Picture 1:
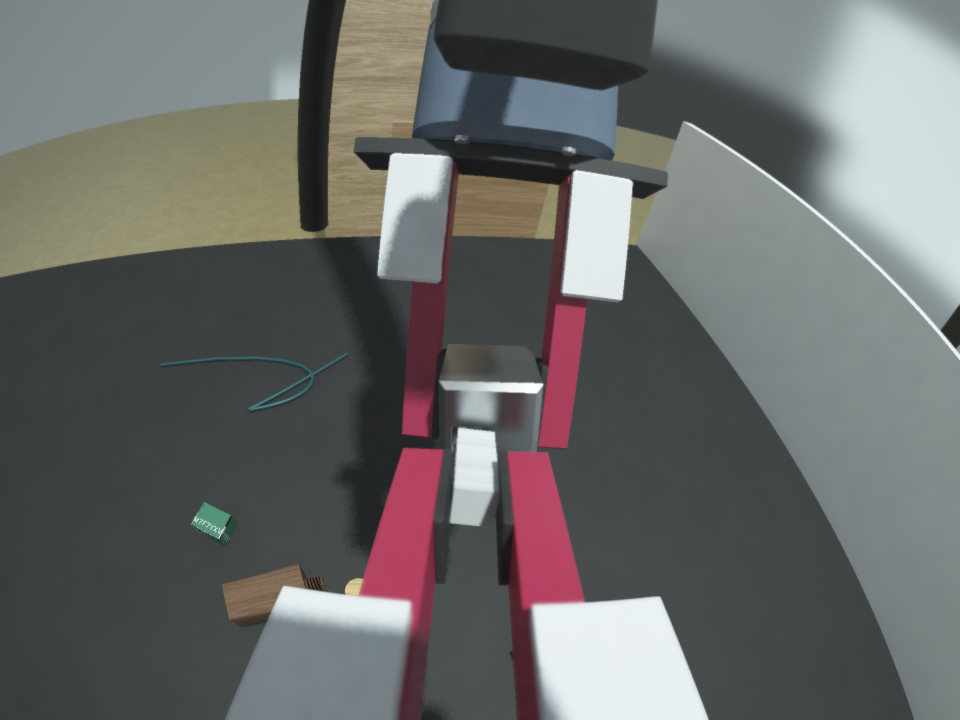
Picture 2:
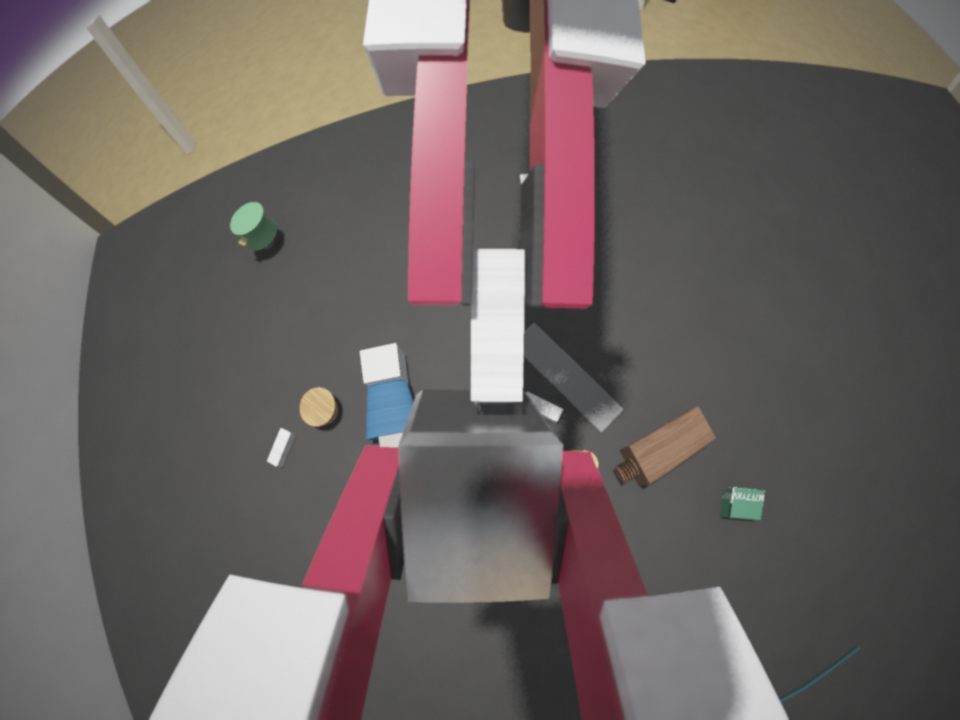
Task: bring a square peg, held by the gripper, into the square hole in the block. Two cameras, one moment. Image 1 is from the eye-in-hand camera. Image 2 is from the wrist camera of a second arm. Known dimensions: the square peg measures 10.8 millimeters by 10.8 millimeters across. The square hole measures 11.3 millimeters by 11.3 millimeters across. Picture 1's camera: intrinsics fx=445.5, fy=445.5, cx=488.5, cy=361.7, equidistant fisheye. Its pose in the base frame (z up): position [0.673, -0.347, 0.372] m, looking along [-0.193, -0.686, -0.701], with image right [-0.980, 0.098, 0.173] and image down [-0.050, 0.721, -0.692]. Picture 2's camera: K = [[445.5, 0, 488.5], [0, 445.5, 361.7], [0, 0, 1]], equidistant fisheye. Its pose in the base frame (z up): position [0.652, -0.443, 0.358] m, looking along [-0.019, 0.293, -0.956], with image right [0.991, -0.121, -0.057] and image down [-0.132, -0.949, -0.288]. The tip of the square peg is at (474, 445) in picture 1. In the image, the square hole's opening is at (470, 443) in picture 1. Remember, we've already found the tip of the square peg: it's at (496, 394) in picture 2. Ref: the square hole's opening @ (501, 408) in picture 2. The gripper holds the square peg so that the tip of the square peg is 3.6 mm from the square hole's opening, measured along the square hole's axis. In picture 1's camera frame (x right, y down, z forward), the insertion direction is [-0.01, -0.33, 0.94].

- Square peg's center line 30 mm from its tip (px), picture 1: (474, 503)
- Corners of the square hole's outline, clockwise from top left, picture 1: (452, 427), (488, 428), (487, 459), (452, 458)
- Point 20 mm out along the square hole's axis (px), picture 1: (468, 480)
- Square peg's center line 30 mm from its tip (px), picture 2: (497, 259)
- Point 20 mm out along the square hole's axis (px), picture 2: (503, 321)
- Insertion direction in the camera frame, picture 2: [-0.02, 0.99, 0.16]
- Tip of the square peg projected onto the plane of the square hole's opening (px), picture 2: (496, 409)
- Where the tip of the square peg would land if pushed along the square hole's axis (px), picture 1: (474, 439)
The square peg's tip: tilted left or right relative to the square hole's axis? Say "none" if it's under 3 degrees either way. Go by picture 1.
none
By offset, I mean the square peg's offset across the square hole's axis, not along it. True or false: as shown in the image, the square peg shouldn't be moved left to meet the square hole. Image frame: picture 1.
False
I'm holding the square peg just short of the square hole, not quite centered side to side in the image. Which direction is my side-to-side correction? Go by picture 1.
Leftward.
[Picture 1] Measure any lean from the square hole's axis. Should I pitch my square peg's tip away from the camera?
No.
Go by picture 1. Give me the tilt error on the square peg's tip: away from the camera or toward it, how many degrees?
Away from the camera, 2°
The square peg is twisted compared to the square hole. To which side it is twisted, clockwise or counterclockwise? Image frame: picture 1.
Clockwise
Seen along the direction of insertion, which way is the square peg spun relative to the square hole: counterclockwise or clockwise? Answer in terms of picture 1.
It's spun clockwise.
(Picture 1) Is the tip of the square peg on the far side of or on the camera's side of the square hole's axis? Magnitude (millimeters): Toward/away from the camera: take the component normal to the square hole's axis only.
Camera's side, 1.5 mm
